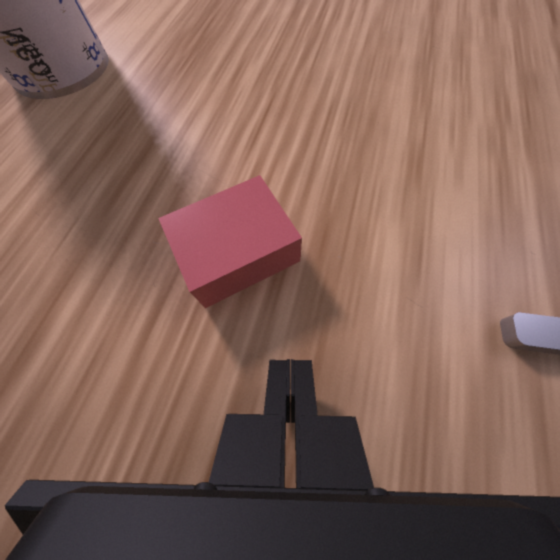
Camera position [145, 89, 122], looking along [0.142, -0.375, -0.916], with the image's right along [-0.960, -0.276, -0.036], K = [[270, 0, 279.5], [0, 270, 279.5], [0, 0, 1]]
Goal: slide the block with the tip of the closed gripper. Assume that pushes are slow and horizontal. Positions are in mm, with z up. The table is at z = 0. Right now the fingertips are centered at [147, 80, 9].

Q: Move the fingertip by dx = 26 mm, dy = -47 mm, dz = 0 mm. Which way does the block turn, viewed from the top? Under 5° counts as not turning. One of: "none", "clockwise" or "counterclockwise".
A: counterclockwise

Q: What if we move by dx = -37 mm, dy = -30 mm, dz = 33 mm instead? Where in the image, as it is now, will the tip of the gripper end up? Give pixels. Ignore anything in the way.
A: [430, 297]
